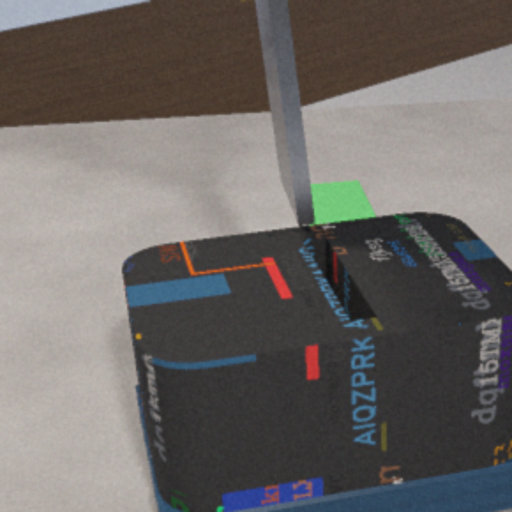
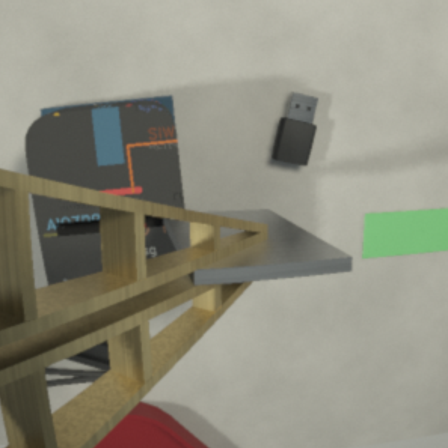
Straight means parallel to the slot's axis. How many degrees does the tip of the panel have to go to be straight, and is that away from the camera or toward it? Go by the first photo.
4°, away from the camera
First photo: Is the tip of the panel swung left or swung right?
It's swung right.
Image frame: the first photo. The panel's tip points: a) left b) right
b
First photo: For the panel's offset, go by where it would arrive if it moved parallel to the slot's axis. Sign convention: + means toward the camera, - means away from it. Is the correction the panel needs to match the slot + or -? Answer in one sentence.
The correction is +.
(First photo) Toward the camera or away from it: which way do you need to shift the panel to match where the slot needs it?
Toward
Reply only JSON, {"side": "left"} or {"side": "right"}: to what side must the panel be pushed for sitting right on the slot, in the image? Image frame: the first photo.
{"side": "right"}
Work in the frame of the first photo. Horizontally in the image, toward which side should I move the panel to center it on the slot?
The right.
